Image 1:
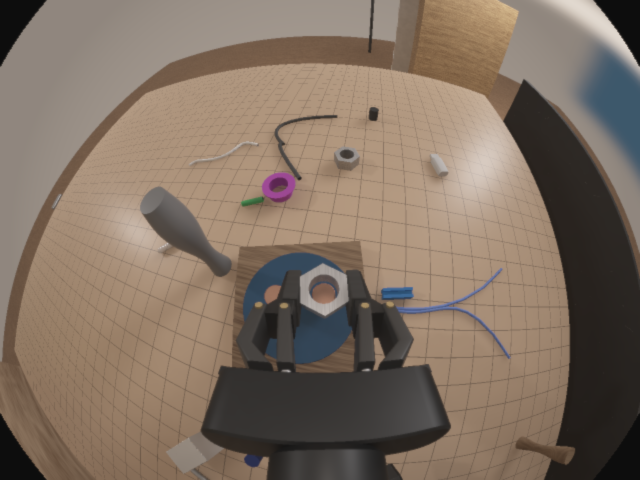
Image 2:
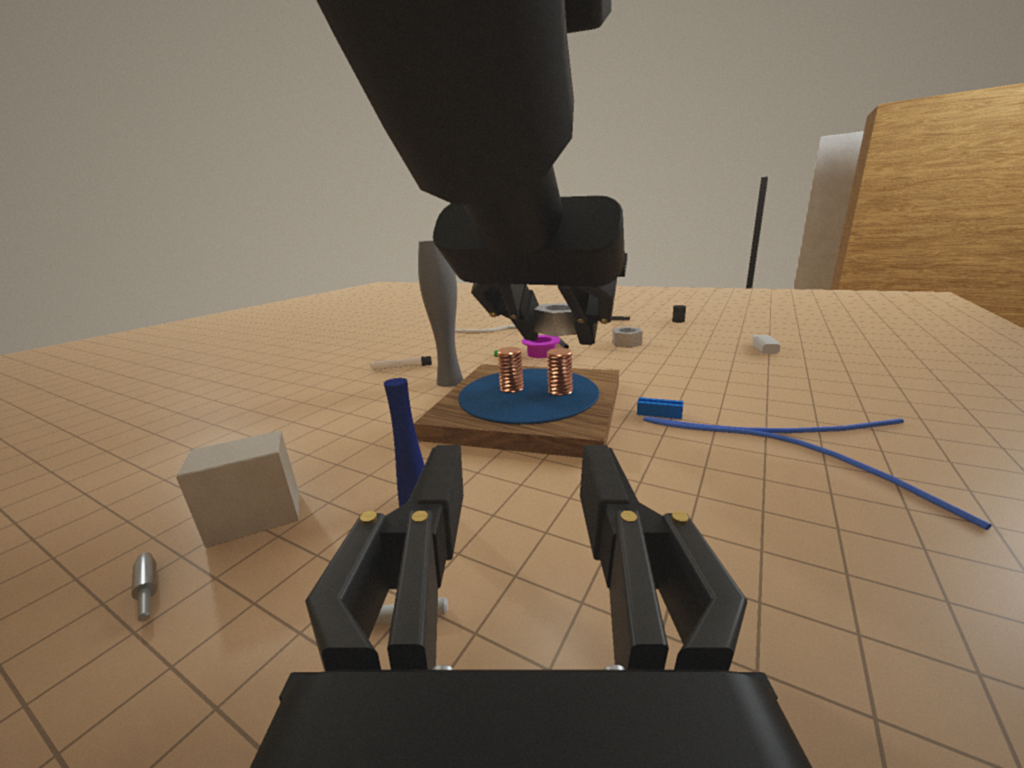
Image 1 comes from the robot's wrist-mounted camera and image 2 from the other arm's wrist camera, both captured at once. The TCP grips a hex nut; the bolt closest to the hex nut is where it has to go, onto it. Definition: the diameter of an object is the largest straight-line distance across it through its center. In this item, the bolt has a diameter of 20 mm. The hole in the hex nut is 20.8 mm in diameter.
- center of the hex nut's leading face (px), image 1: [323, 294]
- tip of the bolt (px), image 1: [323, 294]
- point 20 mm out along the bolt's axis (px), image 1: [323, 288]
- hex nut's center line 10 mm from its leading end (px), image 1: [323, 291]
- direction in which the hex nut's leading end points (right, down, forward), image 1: [0.00, 0.45, 0.89]
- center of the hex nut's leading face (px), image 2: [558, 330]
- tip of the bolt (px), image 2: [559, 351]
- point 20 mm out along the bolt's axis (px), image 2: [558, 326]
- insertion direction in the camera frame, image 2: [0.06, 0.93, 0.37]
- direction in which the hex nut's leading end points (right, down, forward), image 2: [0.02, 0.93, 0.38]
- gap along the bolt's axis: 17.8 mm
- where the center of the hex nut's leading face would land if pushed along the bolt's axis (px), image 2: [558, 353]
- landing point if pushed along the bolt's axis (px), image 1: [324, 299]

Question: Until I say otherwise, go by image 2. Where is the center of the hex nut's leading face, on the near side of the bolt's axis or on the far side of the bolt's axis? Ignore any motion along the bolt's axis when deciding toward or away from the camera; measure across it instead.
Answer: near side

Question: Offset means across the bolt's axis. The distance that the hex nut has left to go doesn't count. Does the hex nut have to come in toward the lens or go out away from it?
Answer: out
